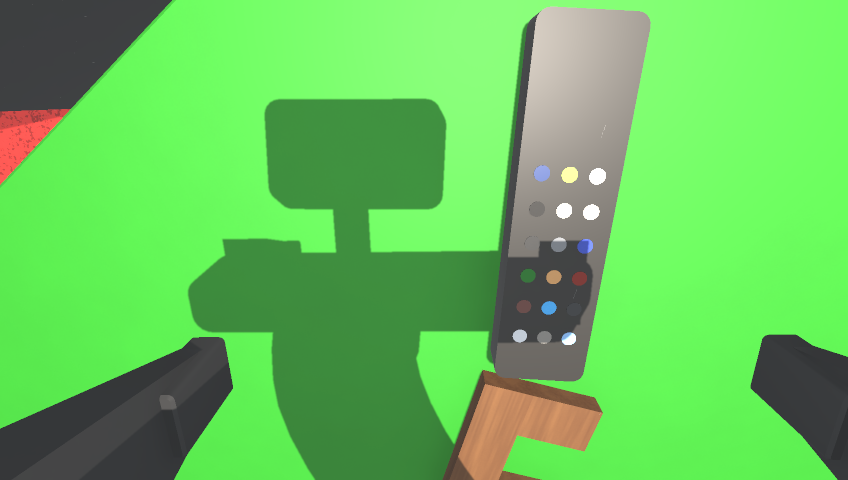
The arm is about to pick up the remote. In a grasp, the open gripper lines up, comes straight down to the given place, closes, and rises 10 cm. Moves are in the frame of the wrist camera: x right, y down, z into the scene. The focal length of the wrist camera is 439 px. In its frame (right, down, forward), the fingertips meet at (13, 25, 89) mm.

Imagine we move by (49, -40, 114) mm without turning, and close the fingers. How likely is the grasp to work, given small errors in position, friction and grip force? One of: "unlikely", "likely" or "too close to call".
likely
